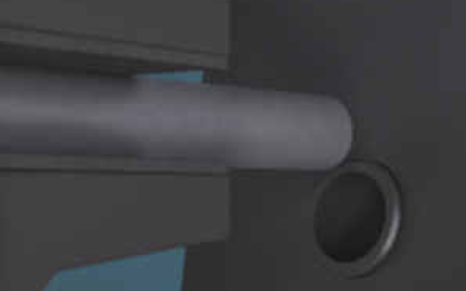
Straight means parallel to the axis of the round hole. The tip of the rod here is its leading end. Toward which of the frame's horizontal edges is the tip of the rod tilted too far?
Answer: Toward the top edge
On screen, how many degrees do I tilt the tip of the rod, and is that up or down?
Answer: 9°, down
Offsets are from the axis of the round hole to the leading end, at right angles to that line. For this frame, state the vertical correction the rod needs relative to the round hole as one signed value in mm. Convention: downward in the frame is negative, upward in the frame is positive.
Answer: -7.9 mm
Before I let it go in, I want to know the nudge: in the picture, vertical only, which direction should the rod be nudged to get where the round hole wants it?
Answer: Down
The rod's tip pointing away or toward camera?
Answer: away
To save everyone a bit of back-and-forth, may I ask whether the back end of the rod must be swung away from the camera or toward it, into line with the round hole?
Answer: Away
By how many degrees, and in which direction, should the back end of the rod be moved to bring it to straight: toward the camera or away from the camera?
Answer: 2°, away from the camera
